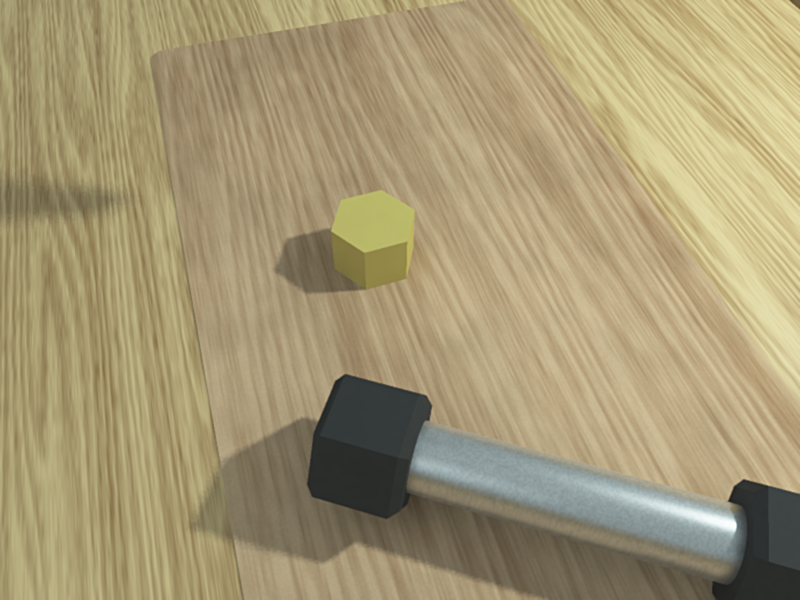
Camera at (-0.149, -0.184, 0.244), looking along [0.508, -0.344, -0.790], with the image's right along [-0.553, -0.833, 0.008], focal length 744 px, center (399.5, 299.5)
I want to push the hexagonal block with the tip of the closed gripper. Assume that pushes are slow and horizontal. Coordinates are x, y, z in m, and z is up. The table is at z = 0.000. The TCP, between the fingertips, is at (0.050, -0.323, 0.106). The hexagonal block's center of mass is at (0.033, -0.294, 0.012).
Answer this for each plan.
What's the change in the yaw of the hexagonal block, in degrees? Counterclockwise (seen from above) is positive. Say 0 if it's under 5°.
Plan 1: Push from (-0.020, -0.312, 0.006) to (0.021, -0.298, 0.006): 0
